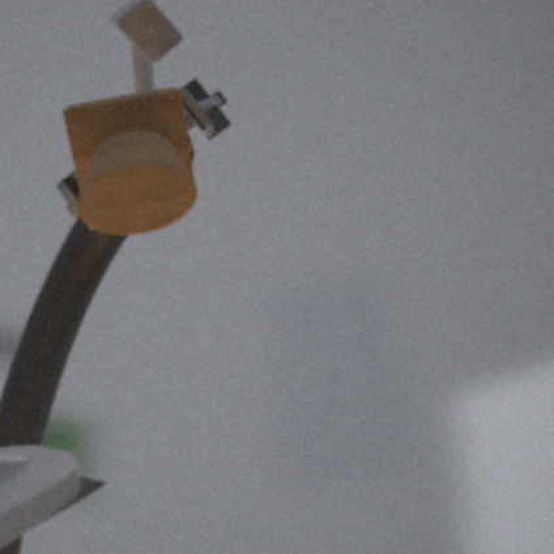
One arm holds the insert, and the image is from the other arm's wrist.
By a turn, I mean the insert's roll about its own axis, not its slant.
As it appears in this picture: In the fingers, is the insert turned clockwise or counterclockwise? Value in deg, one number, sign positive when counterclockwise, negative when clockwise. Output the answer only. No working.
-28
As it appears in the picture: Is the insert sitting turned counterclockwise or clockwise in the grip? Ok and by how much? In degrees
Clockwise, 28°
